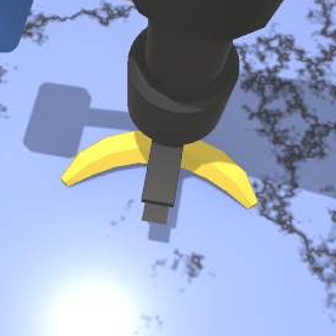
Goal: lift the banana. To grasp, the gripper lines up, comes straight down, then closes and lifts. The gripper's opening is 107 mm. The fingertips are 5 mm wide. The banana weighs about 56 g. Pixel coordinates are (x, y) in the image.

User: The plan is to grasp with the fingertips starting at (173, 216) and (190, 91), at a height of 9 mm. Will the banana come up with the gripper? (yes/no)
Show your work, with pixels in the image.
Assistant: Way in: clear.
The fingers overlap it by 15 mm from their tips.
Width at the pads: 27 mm
Once gripped, the pads press on it head-on.
Weight: about 56 g
Center of mass: (162, 157), 16 mm horizontally from the middle of where it's gripped
The pads can hold that.
Answer: yes
